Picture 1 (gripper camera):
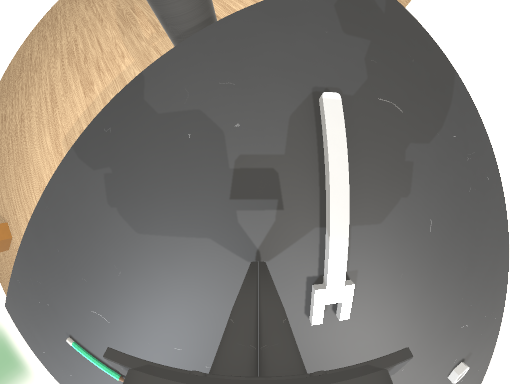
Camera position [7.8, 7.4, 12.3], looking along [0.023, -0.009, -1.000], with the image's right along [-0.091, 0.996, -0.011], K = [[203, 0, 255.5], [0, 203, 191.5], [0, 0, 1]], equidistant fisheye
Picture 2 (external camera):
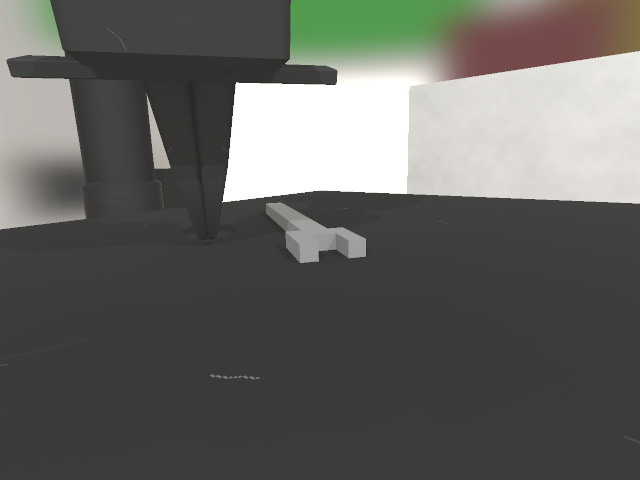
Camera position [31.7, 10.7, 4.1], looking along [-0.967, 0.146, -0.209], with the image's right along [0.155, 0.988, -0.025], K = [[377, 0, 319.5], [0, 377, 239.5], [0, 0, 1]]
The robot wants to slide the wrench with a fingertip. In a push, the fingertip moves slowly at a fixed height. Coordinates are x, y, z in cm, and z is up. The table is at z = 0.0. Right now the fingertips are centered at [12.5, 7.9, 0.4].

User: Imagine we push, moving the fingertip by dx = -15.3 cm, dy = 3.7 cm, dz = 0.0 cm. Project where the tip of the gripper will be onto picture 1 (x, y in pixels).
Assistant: [327, 48]

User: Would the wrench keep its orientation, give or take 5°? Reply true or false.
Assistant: true
